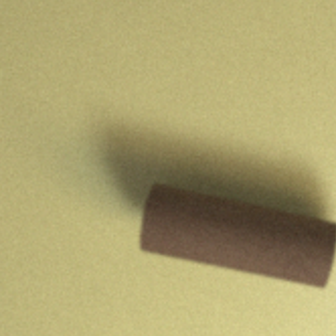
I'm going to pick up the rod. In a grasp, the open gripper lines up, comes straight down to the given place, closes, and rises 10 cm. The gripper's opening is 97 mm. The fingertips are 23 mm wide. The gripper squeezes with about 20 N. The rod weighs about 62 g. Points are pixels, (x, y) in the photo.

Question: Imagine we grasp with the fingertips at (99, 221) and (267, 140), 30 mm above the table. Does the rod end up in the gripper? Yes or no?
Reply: No
